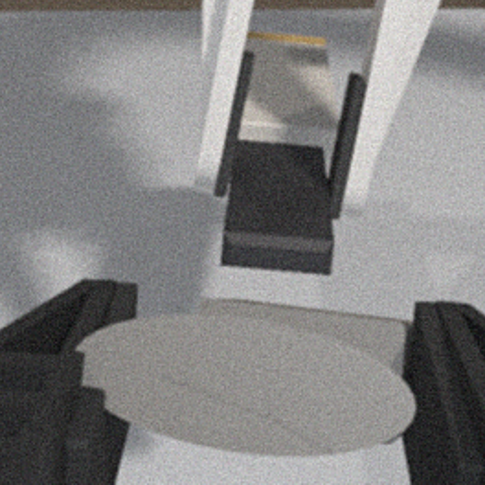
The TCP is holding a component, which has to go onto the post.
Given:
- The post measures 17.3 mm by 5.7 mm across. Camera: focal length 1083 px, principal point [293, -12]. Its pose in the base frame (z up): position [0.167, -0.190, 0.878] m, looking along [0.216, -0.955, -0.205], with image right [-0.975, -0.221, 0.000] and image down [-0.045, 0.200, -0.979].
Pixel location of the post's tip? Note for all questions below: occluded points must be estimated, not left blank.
[277, 257]
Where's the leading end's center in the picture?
[319, 362]
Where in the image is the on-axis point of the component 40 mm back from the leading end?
[242, 382]
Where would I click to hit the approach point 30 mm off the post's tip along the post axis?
[276, 355]
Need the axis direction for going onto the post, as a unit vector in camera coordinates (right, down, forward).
[-0.01, -0.17, 0.99]
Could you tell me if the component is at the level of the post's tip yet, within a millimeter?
no
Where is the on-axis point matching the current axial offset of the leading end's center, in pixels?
[276, 344]
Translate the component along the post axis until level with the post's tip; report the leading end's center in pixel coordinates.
[313, 272]
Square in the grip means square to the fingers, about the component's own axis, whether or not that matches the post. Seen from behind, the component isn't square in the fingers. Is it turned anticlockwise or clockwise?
clockwise
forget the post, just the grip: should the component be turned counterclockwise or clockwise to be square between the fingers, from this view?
counterclockwise
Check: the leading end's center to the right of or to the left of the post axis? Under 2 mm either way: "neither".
right
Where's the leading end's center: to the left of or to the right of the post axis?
right
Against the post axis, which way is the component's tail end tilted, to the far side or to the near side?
near side
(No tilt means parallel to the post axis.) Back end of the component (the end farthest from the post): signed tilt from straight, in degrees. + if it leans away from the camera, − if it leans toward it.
-26°
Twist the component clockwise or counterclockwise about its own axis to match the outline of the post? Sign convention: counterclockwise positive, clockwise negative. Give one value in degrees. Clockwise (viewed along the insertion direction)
-1
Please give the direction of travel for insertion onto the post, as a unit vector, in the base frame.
[0.23, -0.97, -0.04]
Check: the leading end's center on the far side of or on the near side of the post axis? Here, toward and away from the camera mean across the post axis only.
far side
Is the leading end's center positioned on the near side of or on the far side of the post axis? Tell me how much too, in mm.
far side, 2.7 mm
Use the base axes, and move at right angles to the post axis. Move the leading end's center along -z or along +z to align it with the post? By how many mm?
+z, 2.5 mm
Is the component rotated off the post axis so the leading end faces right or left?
right
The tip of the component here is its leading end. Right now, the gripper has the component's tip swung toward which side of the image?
Right
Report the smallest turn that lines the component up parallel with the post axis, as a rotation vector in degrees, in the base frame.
[-25, -6, 13]
